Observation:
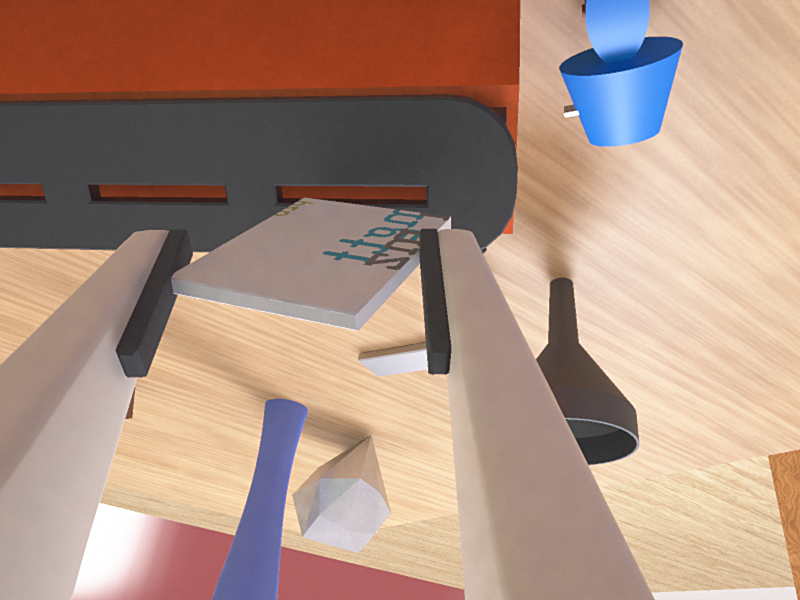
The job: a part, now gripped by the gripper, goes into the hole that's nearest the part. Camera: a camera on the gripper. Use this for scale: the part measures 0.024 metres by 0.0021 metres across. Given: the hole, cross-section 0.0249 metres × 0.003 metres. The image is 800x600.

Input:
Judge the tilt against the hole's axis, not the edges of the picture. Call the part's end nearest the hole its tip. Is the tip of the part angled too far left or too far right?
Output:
Too far right
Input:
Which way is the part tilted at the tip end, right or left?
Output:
Right
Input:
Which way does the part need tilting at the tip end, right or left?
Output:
Left
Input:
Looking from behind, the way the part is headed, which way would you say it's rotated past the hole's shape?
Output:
Clockwise.
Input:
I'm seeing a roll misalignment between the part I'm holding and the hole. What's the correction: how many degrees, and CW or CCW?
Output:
2° CCW
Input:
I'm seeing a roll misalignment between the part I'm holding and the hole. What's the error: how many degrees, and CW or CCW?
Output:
2° CW
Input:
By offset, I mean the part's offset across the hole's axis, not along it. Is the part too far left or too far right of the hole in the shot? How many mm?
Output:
Right, 6 mm
